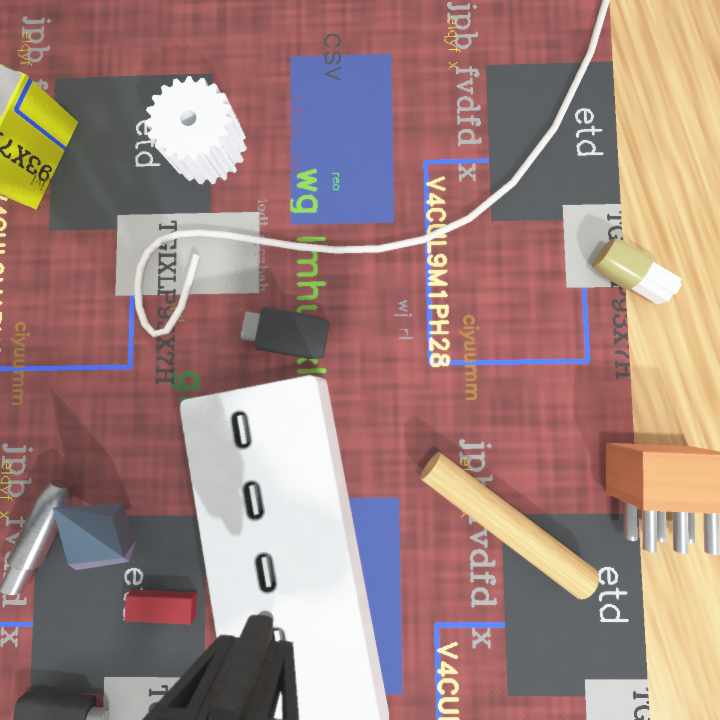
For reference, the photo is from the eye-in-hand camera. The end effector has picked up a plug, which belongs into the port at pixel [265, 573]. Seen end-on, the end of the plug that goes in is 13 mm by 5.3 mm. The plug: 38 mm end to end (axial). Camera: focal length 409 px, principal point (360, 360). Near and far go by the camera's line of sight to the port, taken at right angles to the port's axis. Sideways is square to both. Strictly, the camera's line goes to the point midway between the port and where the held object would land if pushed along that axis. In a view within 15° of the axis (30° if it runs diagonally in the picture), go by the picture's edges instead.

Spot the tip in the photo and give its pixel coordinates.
(264, 631)
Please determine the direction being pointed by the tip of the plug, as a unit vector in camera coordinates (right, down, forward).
[0.01, 0.00, 1.00]
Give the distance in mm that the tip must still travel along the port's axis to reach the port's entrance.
20.4 mm
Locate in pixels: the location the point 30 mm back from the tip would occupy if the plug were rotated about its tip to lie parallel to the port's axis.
(231, 706)
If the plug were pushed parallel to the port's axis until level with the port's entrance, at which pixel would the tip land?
(279, 597)
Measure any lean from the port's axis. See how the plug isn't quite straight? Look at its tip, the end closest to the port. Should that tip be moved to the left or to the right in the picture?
Right
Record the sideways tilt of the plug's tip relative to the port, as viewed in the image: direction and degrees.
Left, 2.3°
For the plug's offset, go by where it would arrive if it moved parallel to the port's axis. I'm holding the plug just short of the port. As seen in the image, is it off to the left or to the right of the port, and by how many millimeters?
To the right, 8.2 mm
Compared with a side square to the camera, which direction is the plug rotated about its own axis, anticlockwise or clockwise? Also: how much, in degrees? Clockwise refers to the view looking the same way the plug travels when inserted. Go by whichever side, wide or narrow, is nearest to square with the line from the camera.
Anticlockwise, 15.1°
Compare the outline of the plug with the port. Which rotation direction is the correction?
Counterclockwise
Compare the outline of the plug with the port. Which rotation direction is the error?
Clockwise
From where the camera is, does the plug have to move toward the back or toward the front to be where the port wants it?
front
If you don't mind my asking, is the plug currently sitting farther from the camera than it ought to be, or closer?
farther
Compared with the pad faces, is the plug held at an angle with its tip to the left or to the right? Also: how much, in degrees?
0.0°
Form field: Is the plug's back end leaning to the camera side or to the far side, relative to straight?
The back end leans 3.0° to the far side.
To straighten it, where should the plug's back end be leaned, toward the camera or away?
It should be leaned toward the camera.
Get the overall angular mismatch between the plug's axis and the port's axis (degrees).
3.8°
